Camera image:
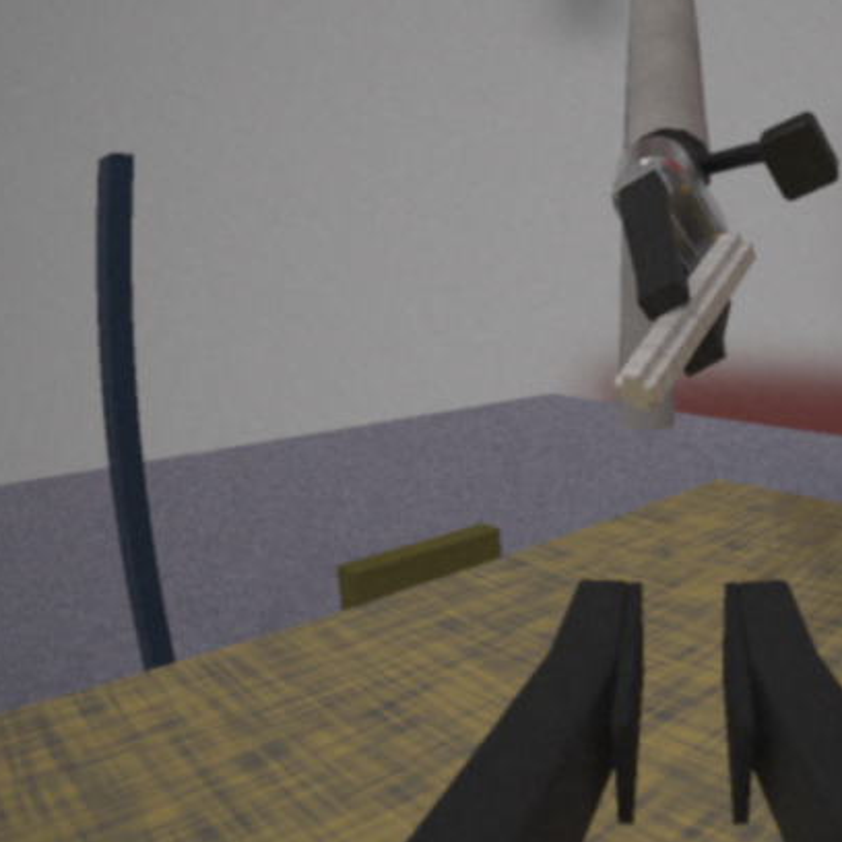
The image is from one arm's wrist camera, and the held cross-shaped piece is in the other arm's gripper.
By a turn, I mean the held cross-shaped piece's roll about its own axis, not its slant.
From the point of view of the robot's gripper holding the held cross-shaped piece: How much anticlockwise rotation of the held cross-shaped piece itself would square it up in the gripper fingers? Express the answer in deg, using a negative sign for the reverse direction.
-16
